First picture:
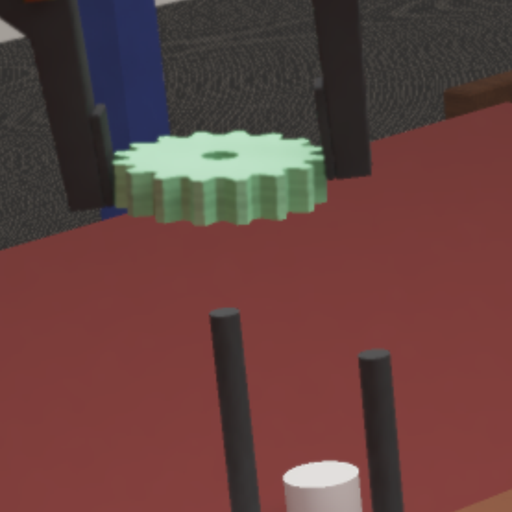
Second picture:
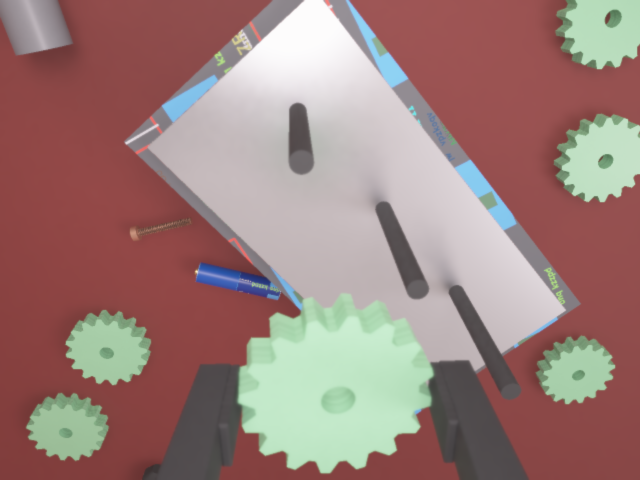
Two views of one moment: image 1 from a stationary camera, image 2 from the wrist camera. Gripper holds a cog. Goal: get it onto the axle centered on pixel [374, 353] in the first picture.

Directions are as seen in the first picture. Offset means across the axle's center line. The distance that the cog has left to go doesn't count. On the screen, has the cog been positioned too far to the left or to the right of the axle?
It has been positioned too far to the left.
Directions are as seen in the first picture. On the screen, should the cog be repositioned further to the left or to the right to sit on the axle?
It should be repositioned further to the right.
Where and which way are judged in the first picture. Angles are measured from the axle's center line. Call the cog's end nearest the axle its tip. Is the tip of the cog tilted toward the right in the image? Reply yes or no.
no
